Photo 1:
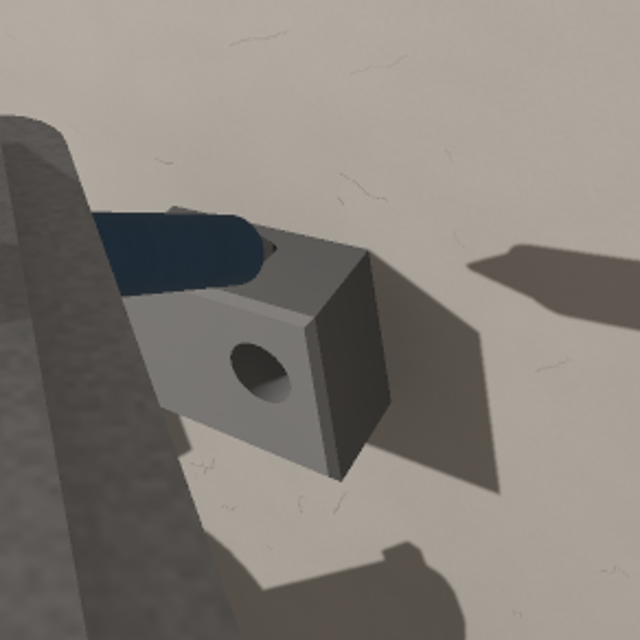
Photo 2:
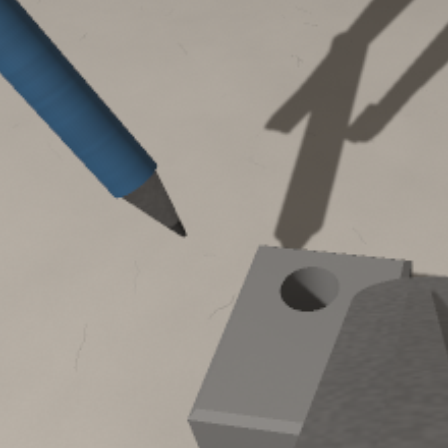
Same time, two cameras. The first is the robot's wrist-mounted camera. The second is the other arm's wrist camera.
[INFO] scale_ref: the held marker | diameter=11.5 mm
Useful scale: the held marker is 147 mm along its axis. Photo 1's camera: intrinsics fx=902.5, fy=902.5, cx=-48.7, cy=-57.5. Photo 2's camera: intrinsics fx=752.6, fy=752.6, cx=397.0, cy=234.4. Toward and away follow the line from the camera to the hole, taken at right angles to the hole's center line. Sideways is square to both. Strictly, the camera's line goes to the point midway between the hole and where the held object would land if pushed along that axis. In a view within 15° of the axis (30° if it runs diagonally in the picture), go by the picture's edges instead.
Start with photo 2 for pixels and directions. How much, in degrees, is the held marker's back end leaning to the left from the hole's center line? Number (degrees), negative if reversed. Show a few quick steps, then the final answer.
Leading end at [184, 235]
50 mm back along its center line: [22, 53]
If it were straight, that would be at [123, 40]
The difference has a component of 112.4 px to the left
At about 5.62 px/mm, that's 112.4 / 5.62 = 20.0 mm
Its back end leans asin(20.0 / 50) = 24° that way, so its leading end points to the right
Final answer: +24
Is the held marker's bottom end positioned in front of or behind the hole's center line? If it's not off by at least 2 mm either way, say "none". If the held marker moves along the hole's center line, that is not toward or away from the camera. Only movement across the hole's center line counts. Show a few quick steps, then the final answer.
Photo 2: leading end at [184, 235], hole at [309, 288]
Photo 1: leading end at [273, 247], hole at [260, 372]
Let g be the gap along the axis, d the offset away from photo 2's camera, and s the offset to the right in photo 2
s ≈ -23.7 mm
In photo 2 it looks 16.6 mm out along the axis: 0.67 g + 0.74 d + 0.08 s = 16.6
In photo 1 it looks -18.5 mm out along the axis: 0.75 g - 0.59 d + 0.3 s = -18.5
Solving: g = 2.6 mm, d = 22.6 mm
Final answer: Behind
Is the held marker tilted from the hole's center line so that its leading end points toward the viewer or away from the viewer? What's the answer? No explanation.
Toward
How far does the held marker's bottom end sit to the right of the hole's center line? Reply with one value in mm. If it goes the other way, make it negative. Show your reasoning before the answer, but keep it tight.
Leading end at [184, 235], hole at [309, 288]
Gap along the axis ≈ 2.6 mm
Pushed straight in, it lands at [187, 243]
Its miss has a component of 108.2 px to the left
Scale that way ≈ 4.57 px/mm
Offset = 108.2 / 4.57 = 23.7 mm
Final answer: -23.7
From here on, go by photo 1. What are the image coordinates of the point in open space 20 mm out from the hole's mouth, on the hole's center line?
[208, 436]
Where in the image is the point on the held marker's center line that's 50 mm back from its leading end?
[127, 253]
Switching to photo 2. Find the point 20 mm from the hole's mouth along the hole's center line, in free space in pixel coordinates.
[299, 221]
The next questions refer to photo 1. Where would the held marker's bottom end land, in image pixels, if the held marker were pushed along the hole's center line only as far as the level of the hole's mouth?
[280, 241]
